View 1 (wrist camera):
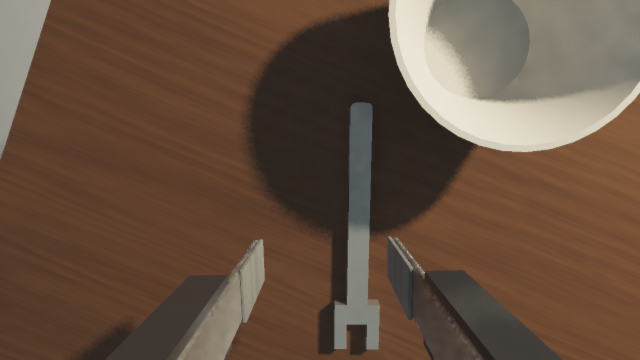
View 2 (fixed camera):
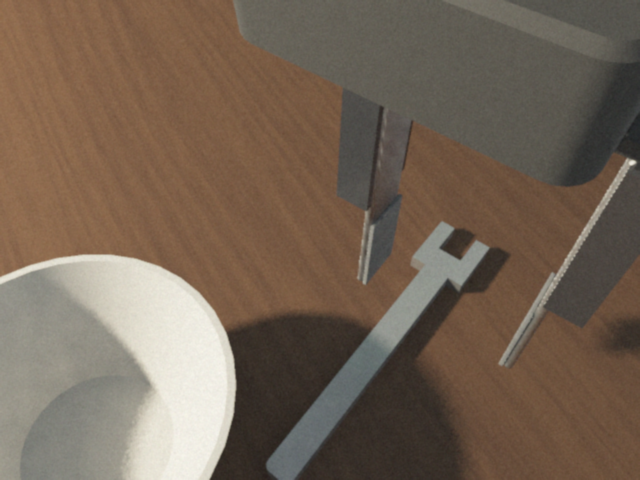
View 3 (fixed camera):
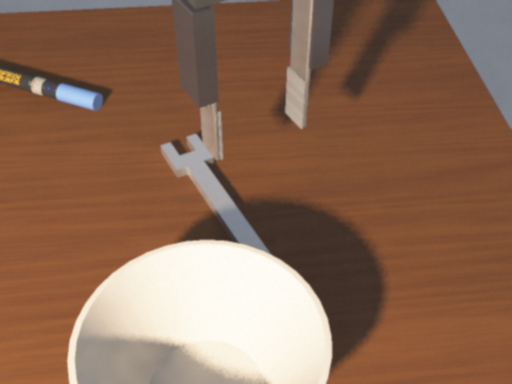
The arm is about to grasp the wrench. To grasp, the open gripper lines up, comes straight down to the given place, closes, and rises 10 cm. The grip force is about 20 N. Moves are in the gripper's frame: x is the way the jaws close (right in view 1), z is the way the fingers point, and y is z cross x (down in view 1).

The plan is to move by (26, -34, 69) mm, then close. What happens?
It's held firmly, and lifts cleanly.

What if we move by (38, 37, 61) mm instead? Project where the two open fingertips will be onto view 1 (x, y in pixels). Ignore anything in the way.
(334, 277) and (424, 275)

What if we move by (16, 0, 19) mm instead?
(297, 246) and (407, 244)

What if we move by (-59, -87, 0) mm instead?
(136, 91) and (266, 88)
